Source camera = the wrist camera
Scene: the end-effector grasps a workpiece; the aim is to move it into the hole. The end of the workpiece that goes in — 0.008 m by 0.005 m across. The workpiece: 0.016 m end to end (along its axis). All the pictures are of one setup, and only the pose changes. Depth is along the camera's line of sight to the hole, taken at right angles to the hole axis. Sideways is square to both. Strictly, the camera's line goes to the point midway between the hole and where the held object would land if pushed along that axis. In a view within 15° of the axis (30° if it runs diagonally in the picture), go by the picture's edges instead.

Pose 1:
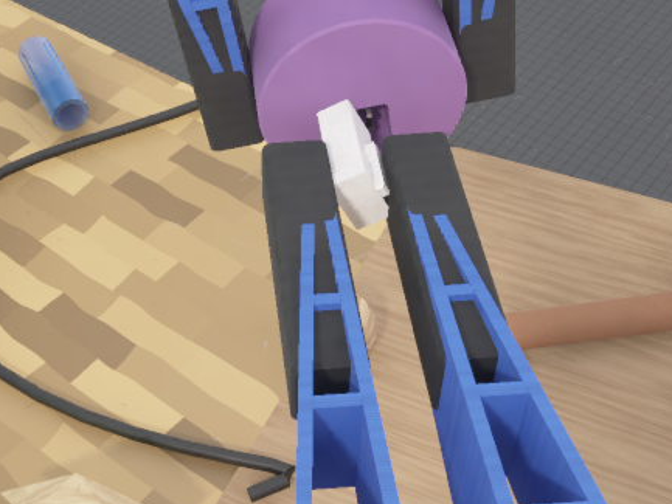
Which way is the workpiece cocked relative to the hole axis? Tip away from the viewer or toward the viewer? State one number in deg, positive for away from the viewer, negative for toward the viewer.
0

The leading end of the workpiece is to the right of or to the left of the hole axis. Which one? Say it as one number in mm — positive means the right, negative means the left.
-3.8

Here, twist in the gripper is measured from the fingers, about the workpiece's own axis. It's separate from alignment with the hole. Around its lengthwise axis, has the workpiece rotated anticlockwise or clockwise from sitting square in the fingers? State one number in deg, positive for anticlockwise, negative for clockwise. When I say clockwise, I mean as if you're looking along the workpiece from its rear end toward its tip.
27
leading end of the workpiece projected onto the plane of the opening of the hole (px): (343, 122)

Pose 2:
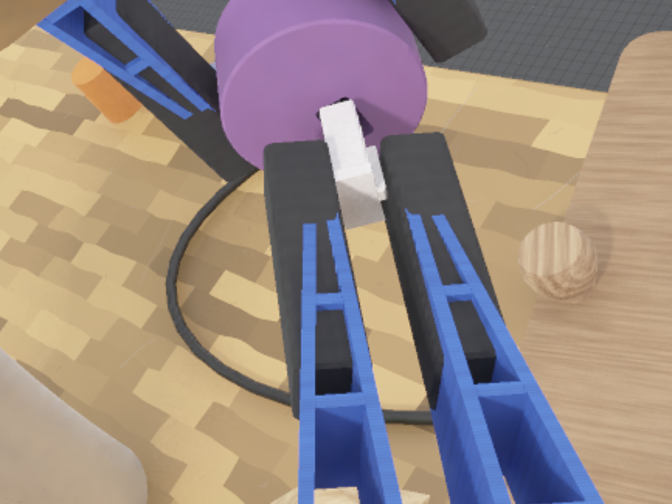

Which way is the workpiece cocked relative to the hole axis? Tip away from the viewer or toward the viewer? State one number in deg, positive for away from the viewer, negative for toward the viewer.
0

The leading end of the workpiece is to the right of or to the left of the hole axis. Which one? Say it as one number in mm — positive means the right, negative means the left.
-0.5

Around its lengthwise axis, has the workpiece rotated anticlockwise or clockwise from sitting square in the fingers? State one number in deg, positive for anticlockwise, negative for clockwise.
15
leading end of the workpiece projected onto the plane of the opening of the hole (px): (339, 116)

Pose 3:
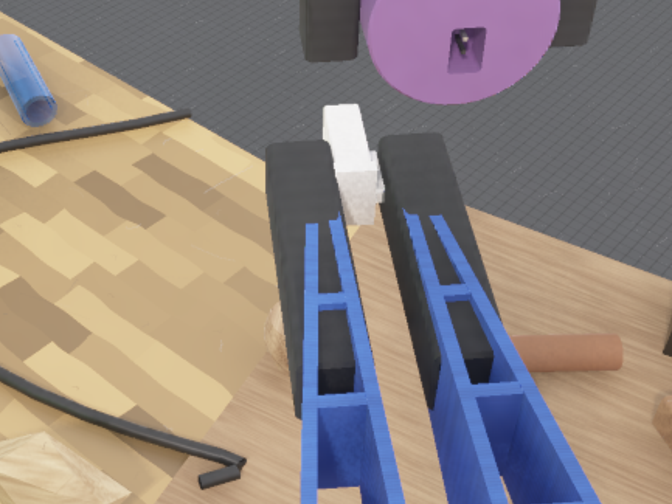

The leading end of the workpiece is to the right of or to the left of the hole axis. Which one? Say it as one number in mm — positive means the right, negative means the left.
-21.4

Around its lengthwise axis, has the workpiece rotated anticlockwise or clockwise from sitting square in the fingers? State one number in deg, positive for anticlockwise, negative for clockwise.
0
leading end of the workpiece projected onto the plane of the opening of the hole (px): (323, 58)

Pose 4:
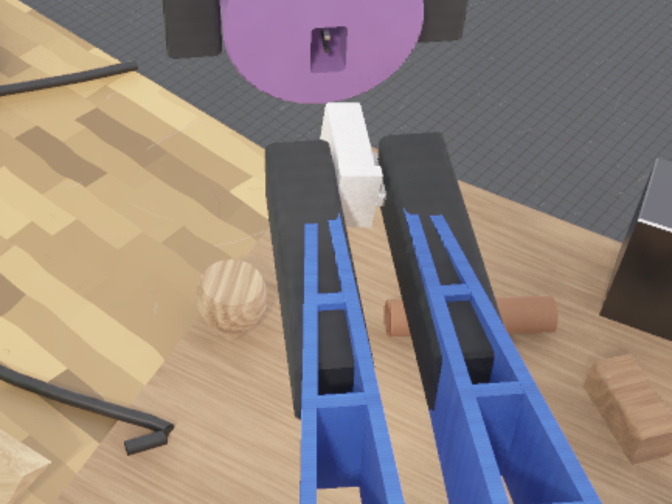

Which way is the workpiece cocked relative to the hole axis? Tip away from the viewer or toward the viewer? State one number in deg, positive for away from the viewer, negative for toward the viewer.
0

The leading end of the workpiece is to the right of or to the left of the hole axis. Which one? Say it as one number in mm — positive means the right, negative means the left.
-0.7

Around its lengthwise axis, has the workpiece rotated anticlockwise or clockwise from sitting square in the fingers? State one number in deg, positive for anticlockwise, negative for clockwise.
-5
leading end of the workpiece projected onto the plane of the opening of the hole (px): (327, 66)

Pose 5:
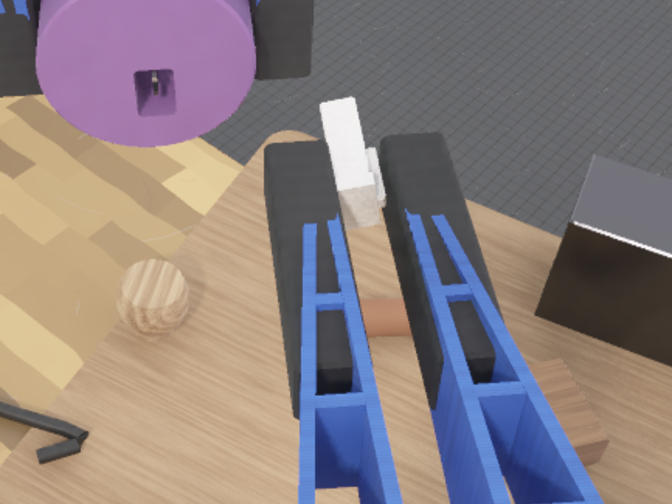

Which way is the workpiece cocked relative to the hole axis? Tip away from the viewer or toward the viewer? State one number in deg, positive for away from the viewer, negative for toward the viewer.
-7

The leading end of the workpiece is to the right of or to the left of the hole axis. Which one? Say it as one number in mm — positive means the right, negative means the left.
25.4

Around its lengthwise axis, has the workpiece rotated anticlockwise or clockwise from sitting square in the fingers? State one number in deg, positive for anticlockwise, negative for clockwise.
10
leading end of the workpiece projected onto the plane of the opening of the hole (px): (339, 113)
